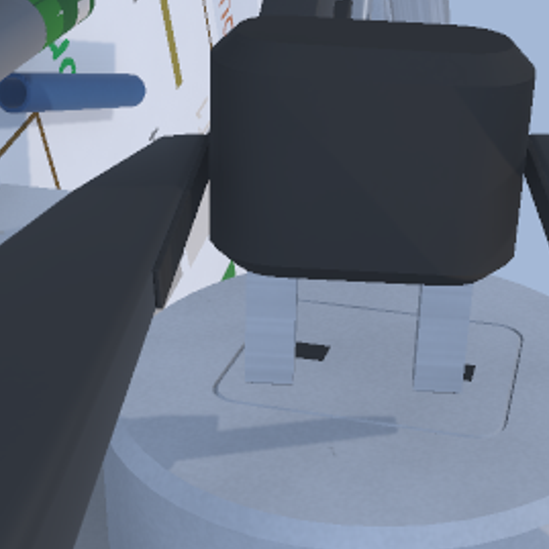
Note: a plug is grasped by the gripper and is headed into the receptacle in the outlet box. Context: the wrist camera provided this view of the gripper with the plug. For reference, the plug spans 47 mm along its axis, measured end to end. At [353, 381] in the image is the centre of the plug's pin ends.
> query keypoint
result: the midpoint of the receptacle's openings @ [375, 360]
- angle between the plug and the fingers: 92°
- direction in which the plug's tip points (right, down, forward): [-0.06, 0.93, 0.35]
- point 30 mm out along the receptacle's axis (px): [380, 167]
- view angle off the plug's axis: 57°
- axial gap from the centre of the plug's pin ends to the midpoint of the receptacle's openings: 5.3 mm
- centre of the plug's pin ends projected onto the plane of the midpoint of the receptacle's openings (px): [352, 416]
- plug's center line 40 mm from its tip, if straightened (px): [358, 87]
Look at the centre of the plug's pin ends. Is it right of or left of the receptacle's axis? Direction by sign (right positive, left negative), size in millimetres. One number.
-3.1
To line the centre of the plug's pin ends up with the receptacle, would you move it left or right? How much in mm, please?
right, 3.1 mm
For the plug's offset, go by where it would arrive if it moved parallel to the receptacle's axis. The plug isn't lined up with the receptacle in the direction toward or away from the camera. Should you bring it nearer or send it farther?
Farther
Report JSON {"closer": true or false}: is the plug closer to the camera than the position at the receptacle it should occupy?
{"closer": true}
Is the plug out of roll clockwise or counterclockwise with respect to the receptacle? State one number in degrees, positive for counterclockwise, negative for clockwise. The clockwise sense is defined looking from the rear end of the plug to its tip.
13
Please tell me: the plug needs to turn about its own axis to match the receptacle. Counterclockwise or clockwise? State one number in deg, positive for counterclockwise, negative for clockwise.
-13
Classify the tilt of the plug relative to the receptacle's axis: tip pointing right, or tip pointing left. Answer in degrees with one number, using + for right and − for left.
-2
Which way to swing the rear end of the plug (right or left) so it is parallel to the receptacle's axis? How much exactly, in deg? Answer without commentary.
left, 2°
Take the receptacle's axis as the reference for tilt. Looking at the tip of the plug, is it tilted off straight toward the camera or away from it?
Away
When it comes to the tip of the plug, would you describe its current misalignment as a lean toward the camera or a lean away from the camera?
Away
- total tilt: 3°
